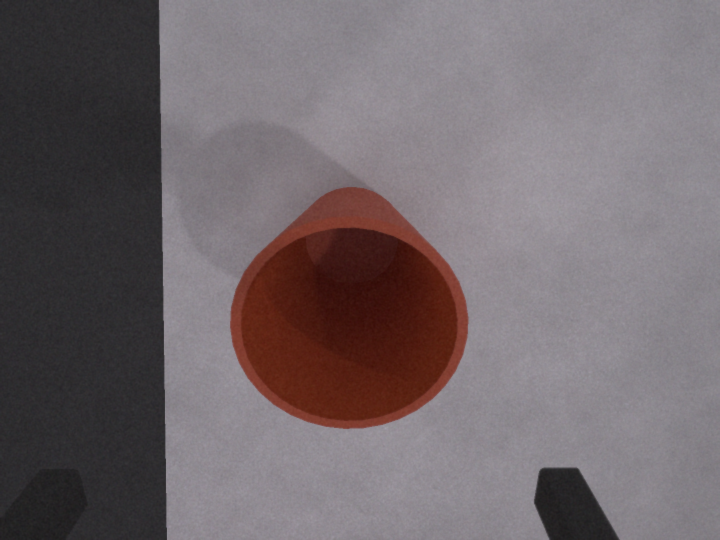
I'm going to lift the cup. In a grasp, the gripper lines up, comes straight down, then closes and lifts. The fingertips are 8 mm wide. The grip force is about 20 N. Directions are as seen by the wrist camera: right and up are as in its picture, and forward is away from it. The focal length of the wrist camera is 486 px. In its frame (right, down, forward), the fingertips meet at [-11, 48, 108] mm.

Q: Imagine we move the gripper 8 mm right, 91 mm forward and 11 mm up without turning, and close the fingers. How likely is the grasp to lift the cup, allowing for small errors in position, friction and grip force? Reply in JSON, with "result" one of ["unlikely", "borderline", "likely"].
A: {"result": "unlikely"}
